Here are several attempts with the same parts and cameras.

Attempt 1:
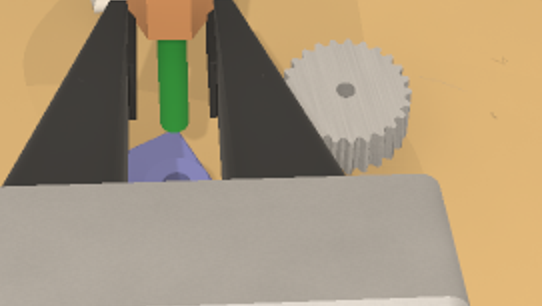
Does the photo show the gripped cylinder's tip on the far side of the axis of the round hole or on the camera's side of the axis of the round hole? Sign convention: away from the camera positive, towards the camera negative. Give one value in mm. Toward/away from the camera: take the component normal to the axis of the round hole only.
0

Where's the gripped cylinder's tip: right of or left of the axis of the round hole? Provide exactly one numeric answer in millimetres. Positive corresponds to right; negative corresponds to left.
0

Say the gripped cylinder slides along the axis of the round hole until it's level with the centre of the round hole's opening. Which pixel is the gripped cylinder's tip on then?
(176, 184)

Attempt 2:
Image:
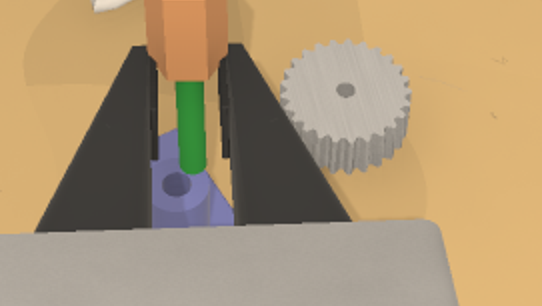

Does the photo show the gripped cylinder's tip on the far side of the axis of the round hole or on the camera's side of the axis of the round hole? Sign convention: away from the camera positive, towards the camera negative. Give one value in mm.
6

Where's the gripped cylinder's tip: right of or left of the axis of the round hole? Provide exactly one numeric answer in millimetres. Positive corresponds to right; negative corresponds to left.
5

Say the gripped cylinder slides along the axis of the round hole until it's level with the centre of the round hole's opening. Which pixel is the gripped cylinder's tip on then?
(193, 165)

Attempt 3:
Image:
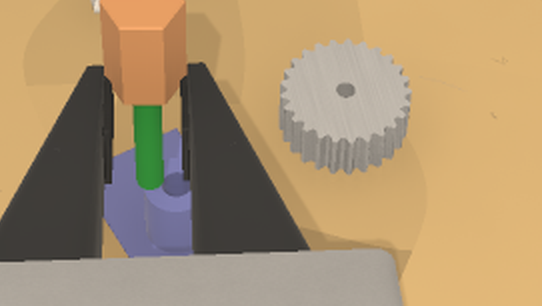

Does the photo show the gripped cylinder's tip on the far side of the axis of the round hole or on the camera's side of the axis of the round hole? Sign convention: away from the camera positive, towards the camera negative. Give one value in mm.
0

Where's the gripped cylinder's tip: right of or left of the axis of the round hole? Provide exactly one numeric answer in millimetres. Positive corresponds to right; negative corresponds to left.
-7

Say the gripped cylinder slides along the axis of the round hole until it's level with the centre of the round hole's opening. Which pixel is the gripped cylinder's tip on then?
(150, 186)

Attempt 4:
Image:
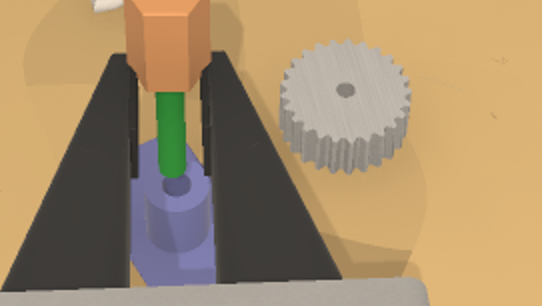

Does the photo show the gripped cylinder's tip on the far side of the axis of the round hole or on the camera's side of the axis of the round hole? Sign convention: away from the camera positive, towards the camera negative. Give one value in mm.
-2

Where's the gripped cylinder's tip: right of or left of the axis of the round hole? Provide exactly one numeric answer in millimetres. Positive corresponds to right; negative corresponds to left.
-1

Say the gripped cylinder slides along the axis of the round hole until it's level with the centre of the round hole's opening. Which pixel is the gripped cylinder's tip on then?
(173, 189)

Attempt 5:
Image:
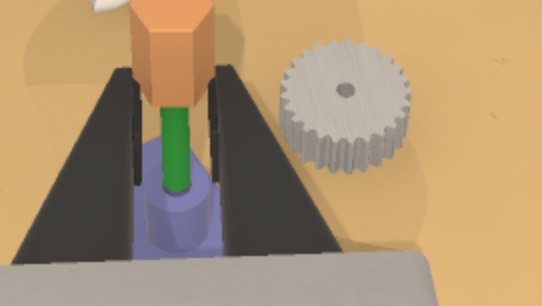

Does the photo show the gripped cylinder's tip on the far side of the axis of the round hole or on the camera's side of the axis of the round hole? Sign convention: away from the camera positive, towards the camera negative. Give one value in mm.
0

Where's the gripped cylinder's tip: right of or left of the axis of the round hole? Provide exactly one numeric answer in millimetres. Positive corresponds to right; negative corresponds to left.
0

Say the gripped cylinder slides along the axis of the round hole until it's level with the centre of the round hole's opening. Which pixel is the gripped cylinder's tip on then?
(176, 184)

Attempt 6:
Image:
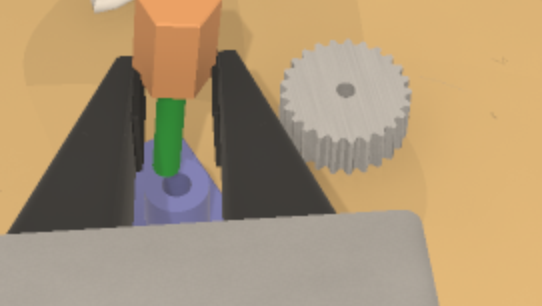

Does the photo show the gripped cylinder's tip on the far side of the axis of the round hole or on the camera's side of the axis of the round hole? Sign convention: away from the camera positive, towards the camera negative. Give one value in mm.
1

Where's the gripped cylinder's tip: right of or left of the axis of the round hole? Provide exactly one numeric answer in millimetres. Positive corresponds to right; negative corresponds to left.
-3

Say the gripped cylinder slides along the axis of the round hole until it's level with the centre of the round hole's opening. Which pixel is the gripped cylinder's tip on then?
(166, 182)

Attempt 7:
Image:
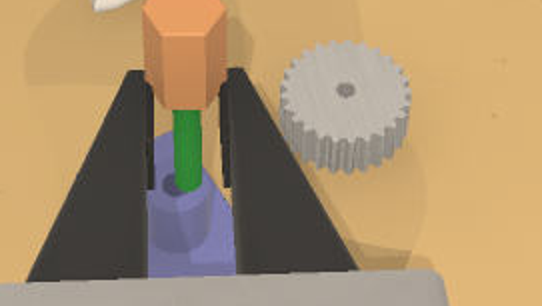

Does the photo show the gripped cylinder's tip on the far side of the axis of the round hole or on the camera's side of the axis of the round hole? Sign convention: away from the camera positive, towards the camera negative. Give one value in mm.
1

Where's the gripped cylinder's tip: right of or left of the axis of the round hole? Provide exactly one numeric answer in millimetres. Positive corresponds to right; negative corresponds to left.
3

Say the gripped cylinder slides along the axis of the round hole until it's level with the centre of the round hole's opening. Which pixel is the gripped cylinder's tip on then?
(188, 180)

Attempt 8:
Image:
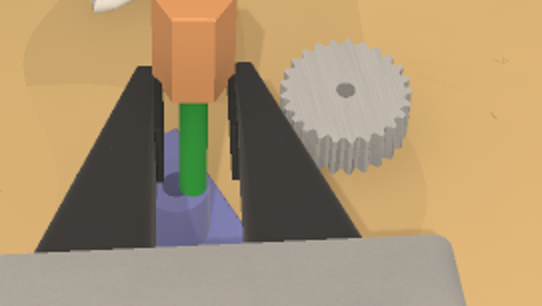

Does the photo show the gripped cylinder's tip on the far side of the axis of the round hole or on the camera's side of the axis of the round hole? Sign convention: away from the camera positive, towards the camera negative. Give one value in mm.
-4

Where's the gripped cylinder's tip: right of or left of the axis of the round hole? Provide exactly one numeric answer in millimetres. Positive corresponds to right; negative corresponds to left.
4

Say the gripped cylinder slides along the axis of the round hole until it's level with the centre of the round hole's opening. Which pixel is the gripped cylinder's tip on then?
(193, 197)
